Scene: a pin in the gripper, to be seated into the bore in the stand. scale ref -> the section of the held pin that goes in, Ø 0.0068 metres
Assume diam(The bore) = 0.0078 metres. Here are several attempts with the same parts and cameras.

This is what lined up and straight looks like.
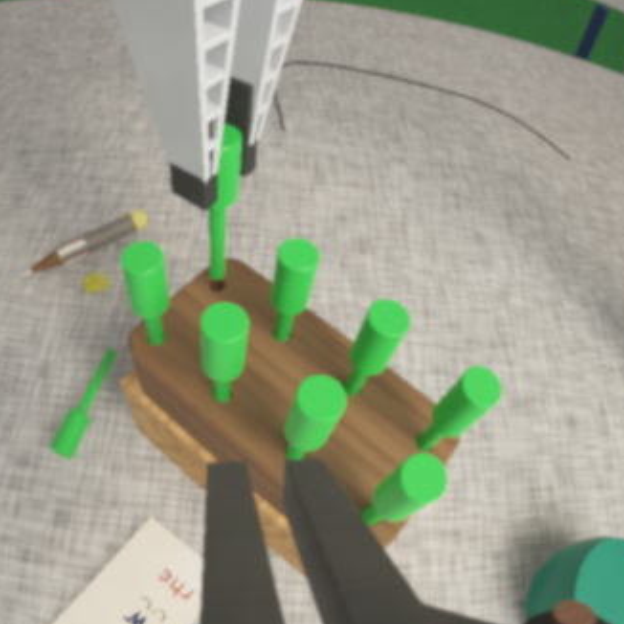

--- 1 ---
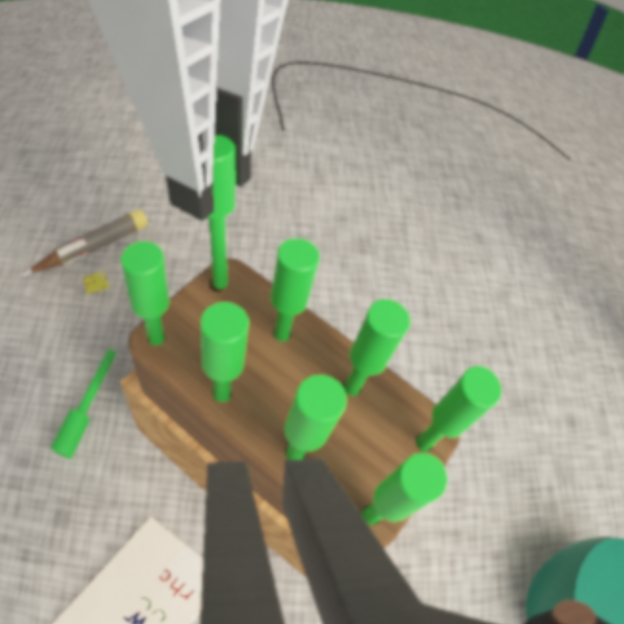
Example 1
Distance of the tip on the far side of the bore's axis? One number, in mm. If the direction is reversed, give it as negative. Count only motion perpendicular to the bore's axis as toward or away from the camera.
-0.9

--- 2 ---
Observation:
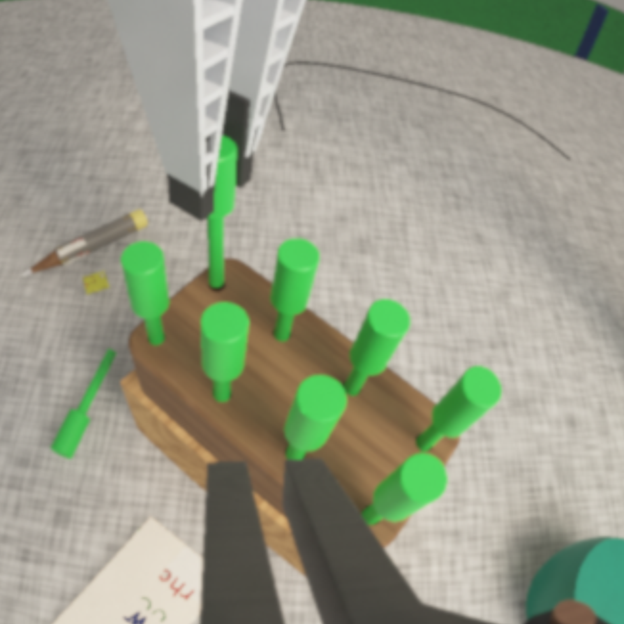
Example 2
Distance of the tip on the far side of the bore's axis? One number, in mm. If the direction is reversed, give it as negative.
-0.4

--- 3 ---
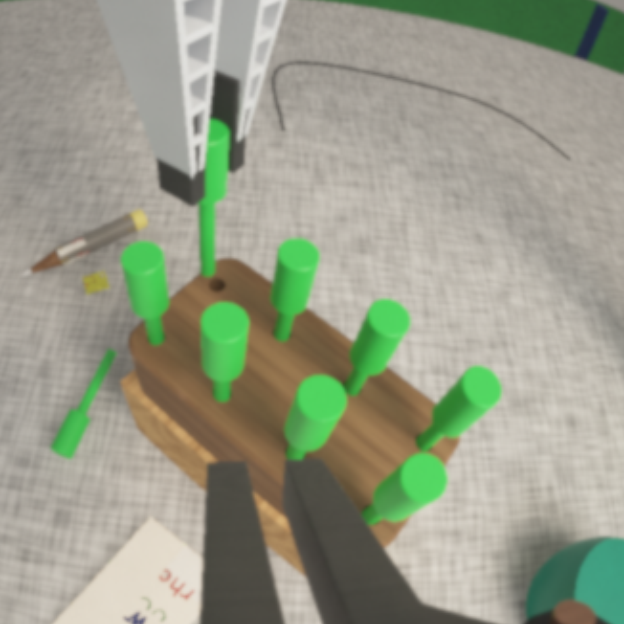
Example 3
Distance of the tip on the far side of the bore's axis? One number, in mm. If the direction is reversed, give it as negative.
0.4

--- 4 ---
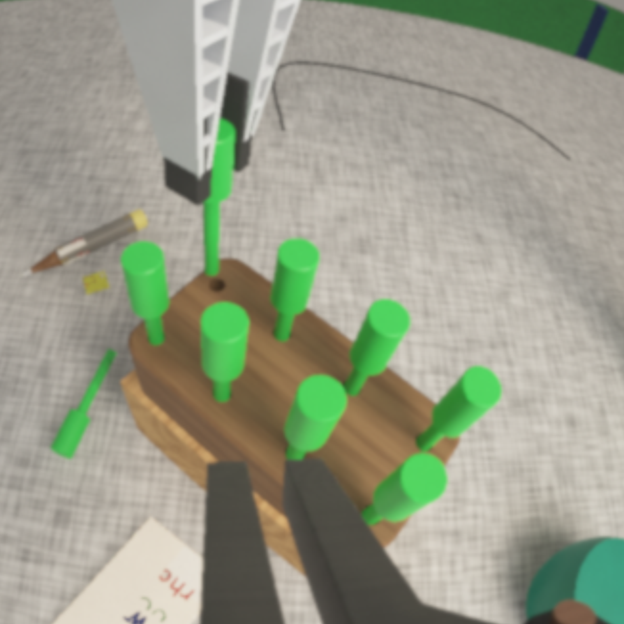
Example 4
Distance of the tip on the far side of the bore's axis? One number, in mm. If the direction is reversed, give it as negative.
0.9

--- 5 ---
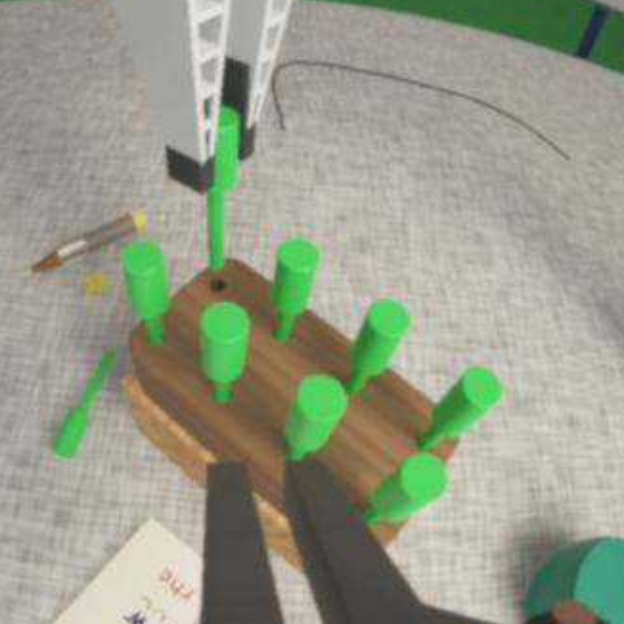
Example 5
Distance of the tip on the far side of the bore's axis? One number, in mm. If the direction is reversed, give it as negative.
0.3

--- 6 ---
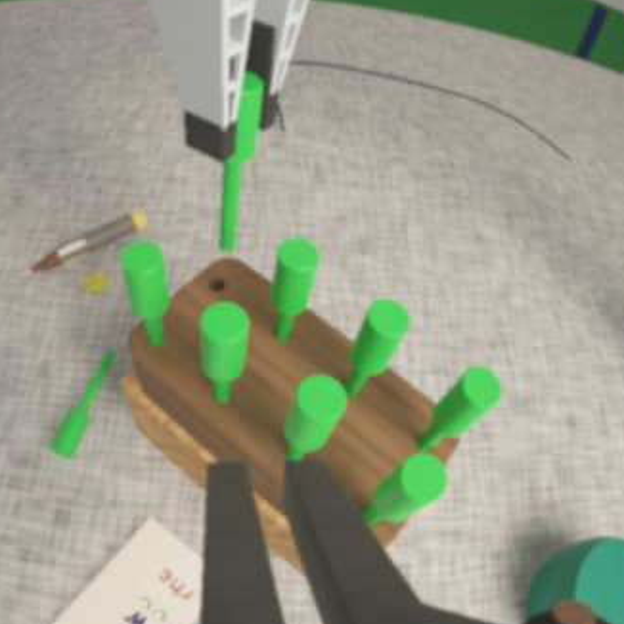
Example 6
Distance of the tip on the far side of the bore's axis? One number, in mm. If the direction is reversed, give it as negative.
-0.6
